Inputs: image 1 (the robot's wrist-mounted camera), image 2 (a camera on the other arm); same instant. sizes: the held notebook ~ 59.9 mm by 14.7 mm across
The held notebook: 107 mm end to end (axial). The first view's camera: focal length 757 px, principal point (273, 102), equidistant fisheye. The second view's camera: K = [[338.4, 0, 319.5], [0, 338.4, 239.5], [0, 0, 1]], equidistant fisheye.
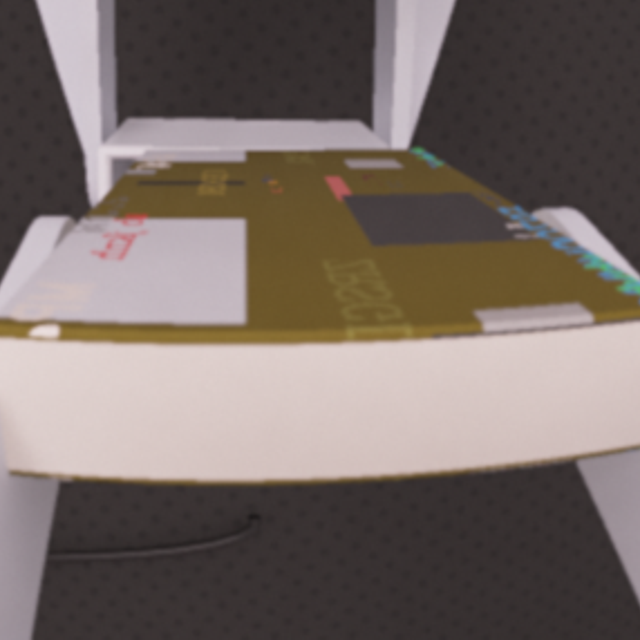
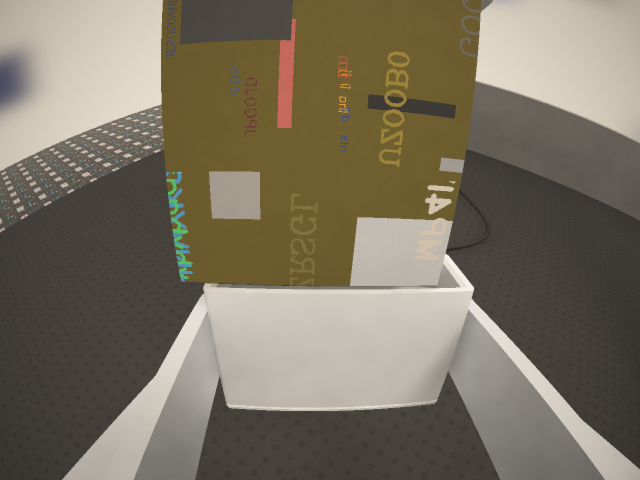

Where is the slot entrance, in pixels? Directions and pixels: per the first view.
(247, 195)
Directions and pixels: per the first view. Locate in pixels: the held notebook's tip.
(284, 182)
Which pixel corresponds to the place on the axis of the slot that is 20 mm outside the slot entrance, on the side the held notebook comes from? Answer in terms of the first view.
(250, 220)
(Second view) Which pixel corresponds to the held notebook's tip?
(310, 270)
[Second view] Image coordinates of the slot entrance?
(341, 271)
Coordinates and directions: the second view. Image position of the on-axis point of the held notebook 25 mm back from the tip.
(314, 169)
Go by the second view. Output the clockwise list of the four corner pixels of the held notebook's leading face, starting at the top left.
(197, 254), (418, 258), (435, 286), (183, 282)
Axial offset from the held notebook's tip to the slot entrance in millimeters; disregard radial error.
2.1 mm
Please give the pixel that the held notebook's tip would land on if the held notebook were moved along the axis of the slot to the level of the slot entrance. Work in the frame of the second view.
(310, 277)
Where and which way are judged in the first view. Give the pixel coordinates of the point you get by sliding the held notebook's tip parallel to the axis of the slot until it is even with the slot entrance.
(283, 180)
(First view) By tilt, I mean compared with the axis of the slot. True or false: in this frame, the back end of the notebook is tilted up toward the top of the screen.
True
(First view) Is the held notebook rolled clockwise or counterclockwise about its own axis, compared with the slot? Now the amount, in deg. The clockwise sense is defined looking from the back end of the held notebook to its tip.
counterclockwise, 1 deg
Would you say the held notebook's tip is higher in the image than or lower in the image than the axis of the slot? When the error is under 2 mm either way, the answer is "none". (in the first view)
higher
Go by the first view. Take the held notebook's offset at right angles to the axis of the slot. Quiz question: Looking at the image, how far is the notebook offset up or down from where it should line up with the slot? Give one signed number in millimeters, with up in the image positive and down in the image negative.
+3.4 mm
